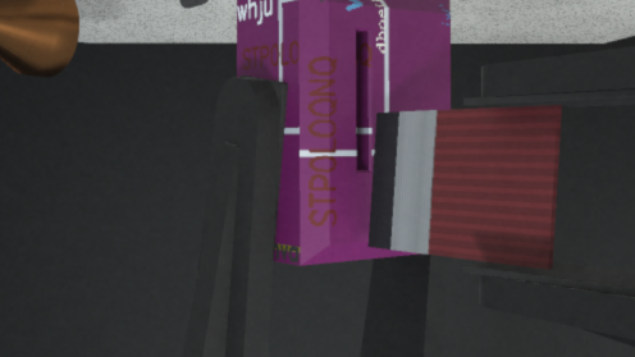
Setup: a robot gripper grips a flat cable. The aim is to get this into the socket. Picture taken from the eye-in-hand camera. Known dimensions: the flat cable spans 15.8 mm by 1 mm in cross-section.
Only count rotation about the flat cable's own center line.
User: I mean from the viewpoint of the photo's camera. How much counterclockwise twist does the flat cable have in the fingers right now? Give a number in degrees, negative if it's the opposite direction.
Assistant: -4.3

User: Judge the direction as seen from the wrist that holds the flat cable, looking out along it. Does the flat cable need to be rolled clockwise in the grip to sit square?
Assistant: no
